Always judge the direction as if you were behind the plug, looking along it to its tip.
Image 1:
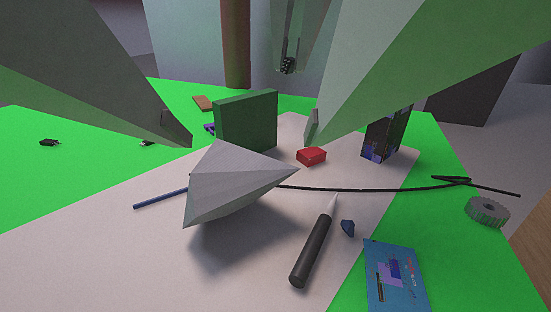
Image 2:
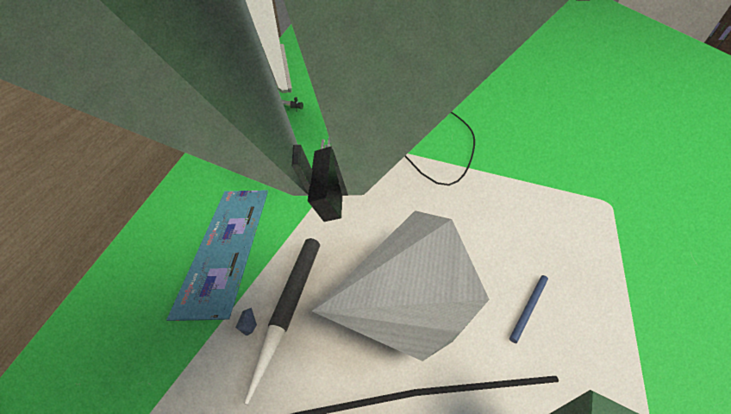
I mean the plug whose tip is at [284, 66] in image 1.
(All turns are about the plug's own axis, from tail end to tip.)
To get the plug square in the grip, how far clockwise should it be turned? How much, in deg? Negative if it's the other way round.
+19
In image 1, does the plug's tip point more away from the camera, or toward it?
Toward
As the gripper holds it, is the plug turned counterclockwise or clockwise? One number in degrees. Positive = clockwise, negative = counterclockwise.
-19
